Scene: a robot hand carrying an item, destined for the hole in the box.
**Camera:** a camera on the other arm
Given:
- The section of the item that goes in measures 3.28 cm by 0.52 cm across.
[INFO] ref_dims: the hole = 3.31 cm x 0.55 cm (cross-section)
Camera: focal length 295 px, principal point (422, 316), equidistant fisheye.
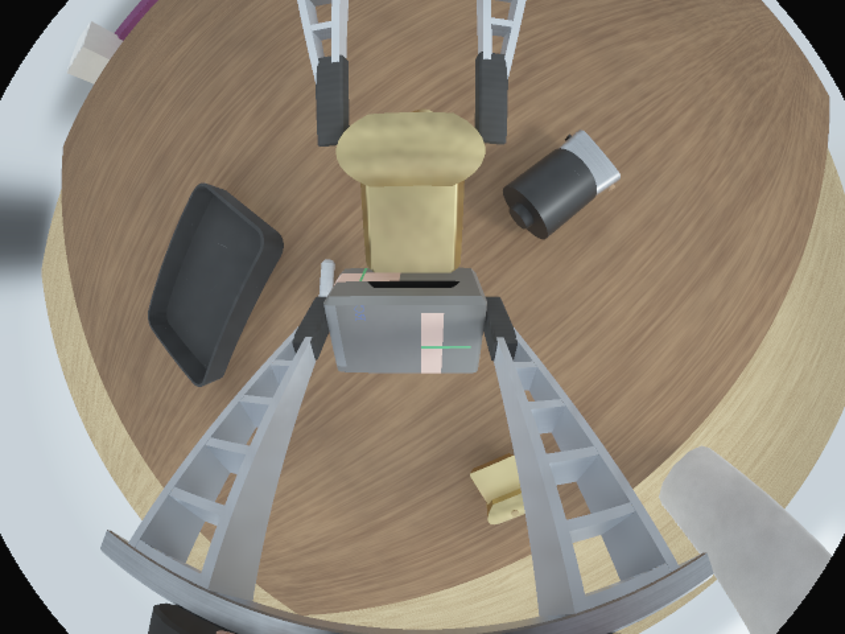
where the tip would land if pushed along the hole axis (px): (413, 284)
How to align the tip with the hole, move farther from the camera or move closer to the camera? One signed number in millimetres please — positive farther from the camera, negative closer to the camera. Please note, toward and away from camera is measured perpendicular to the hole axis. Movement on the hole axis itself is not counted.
0.0
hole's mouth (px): (413, 284)
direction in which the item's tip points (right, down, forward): [0.00, 0.85, 0.53]
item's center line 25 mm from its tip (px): (412, 196)
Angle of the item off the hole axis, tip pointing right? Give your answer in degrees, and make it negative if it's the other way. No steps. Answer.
0.0
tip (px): (413, 269)
